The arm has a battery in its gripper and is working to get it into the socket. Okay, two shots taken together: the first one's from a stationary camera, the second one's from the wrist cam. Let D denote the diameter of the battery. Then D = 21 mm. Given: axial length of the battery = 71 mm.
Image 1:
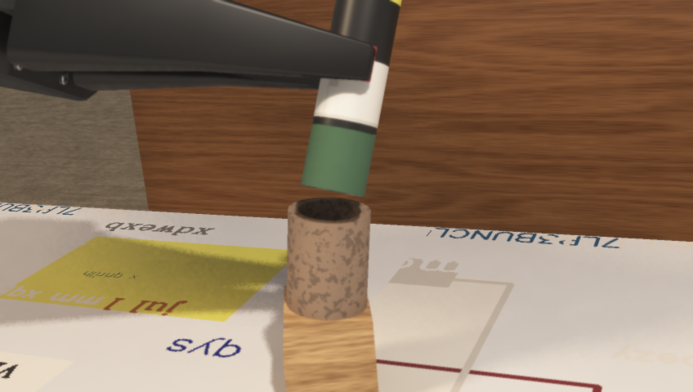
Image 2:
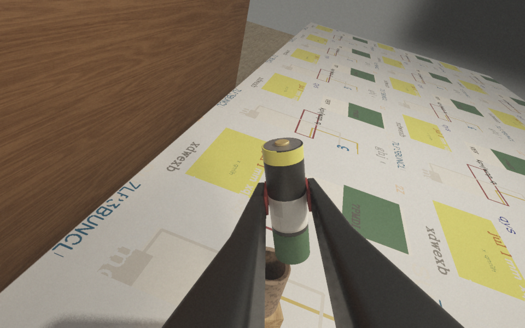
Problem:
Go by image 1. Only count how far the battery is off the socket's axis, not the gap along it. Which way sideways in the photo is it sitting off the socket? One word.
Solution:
right
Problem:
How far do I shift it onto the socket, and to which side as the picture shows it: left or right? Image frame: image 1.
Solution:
0.8 mm to the left
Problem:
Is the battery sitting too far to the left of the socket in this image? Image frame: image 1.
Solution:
No
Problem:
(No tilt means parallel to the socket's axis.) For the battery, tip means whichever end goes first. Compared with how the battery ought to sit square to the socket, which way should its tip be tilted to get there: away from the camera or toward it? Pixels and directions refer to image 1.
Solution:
Away from the camera
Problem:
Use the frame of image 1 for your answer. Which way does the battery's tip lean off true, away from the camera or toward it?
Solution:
Toward
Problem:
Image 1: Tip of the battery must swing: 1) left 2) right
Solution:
2
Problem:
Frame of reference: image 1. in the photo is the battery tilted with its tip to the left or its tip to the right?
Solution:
left
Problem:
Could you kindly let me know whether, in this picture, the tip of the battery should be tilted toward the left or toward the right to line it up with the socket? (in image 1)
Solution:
The tip should be tilted toward the right.
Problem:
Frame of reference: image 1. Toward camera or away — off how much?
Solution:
12.8 mm toward the camera.
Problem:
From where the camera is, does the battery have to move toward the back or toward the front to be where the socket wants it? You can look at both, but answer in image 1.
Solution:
back
